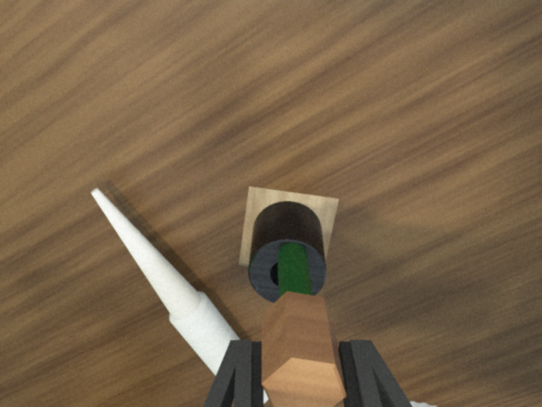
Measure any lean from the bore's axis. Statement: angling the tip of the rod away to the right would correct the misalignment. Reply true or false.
true

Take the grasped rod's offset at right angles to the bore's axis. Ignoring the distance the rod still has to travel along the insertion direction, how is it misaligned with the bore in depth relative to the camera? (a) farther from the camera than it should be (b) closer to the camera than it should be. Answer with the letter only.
b

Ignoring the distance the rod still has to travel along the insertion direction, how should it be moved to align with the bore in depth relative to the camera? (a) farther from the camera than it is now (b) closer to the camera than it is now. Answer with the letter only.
a

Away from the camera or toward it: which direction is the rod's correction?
Away from the camera.

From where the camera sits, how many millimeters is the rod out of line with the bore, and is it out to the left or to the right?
1.2 mm, to the right

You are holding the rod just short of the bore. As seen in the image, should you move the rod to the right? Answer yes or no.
No

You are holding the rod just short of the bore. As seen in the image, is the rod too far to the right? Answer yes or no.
Yes
